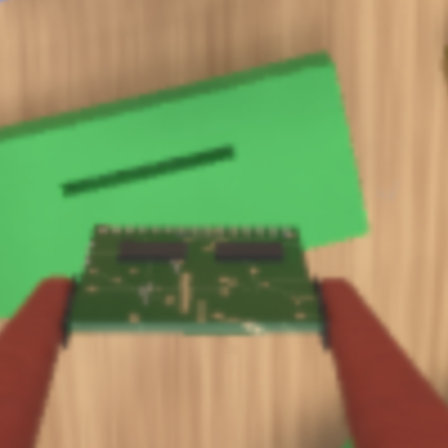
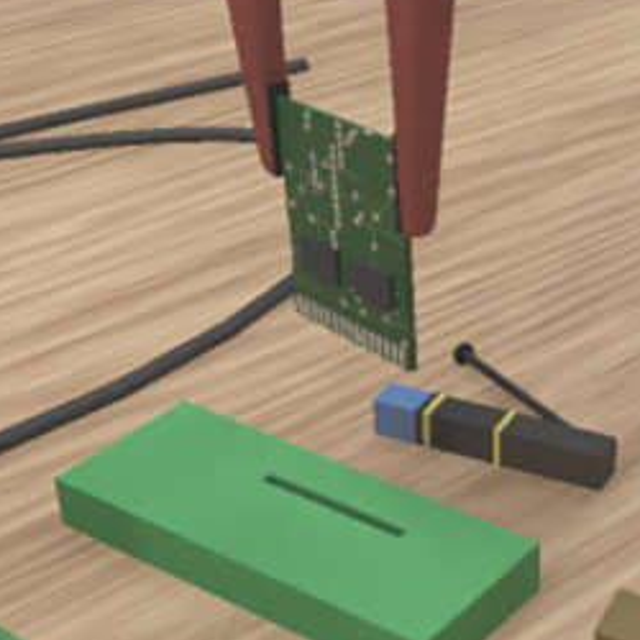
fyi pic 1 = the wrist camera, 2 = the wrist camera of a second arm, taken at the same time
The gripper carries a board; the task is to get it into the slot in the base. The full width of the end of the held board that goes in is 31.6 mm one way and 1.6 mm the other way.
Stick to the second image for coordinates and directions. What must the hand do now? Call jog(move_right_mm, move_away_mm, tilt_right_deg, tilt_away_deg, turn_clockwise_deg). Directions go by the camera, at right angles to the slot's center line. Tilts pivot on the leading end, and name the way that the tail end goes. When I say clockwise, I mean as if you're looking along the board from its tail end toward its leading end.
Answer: jog(-5.8, 4.6, 0, -3, -14)
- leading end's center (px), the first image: (195, 230)
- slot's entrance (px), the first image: (147, 171)
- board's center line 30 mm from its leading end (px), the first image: (195, 304)
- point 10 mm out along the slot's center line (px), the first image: (148, 189)
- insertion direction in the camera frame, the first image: [-0.05, -0.11, 0.99]
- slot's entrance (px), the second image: (333, 503)
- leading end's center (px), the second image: (355, 341)
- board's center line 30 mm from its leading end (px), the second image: (342, 169)
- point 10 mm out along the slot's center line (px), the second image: (329, 458)
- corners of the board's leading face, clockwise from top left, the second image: (296, 313), (303, 311), (418, 370), (410, 373)
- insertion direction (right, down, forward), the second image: [-0.02, 0.81, 0.59]
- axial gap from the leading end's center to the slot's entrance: 36 mm
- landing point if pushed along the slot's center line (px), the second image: (366, 515)
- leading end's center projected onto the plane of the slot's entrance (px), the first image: (186, 160)
